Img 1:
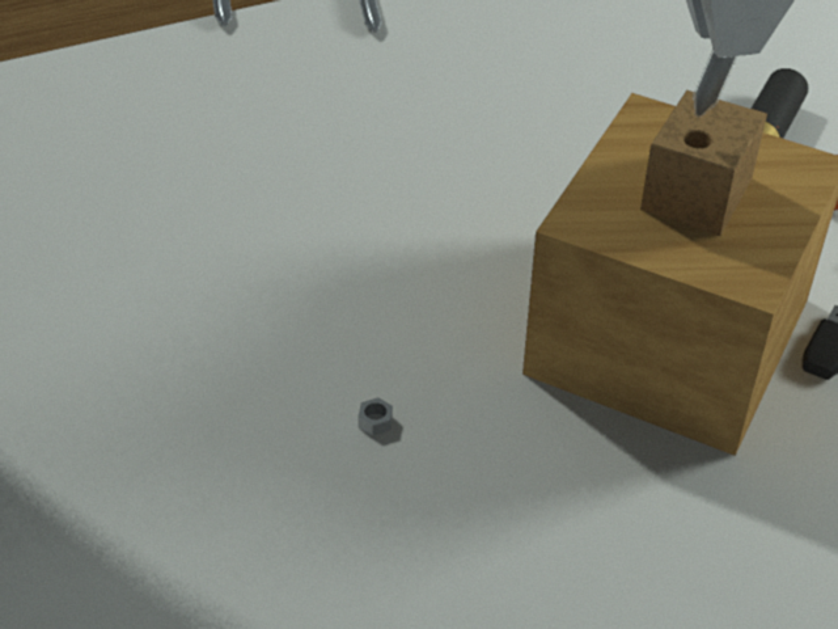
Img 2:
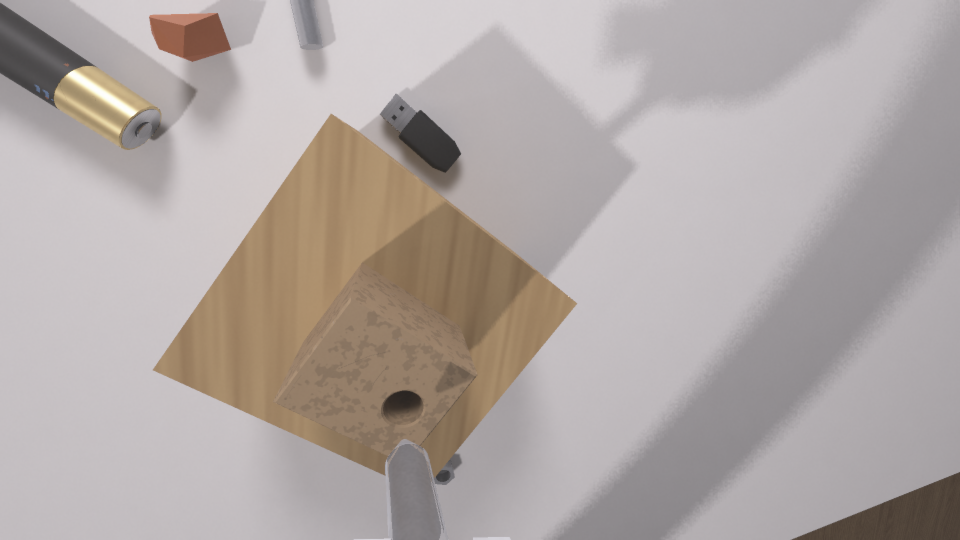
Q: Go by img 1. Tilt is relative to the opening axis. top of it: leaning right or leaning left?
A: right
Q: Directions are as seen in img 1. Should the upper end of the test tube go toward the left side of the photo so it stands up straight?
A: Yes
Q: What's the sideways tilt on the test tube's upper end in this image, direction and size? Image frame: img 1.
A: Right, 11°
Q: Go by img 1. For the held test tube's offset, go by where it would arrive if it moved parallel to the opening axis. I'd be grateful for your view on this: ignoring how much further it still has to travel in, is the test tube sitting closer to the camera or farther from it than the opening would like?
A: closer
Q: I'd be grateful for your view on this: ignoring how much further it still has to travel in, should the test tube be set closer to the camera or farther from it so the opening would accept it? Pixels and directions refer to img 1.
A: farther
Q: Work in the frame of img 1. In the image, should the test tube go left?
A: No
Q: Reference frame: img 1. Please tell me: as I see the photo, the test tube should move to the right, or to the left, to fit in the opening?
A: To the right
